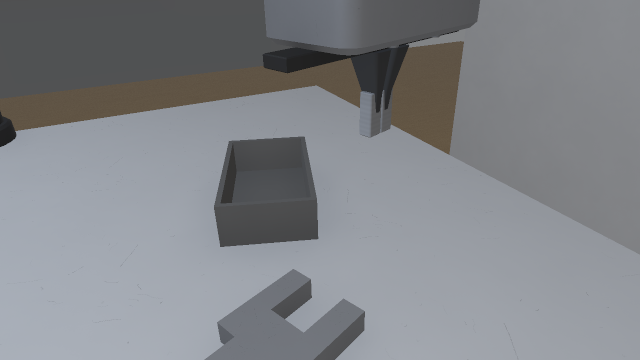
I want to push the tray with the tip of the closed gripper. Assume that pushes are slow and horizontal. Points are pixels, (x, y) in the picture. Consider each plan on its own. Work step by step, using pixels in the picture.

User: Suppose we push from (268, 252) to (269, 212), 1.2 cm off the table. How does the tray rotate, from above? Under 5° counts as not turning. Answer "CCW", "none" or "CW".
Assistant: Center of mass: (268, 188)
The line of the push goes through the center of mass.
That leaves almost no lever to turn it.
Answer: none

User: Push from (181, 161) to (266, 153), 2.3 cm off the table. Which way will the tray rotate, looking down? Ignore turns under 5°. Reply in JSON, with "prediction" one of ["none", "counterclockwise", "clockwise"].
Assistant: Center of mass: (268, 188)
Looking along the push, its line passes 4.8 cm left of the center of mass.
Pushing on the left turns it clockwise.
Answer: {"prediction": "clockwise"}

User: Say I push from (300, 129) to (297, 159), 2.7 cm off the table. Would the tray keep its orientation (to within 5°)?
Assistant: Center of mass: (268, 188)
Looking along the push, its line passes 2.3 cm left of the center of mass.
Pushing on the left turns it clockwise.
Answer: No

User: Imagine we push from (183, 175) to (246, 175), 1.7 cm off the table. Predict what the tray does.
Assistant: Center of mass: (268, 188)
Looking along the push, its line passes 1.6 cm left of the center of mass.
Pushing on the left turns it clockwise.
Answer: It slides, and turns clockwise by about 15° (seen from above).

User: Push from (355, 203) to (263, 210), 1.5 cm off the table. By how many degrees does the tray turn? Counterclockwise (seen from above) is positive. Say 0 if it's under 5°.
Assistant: Center of mass: (268, 188)
Looking along the push, its line passes 3.9 cm left of the center of mass.
Pushing on the left turns it clockwise.
Answer: -30
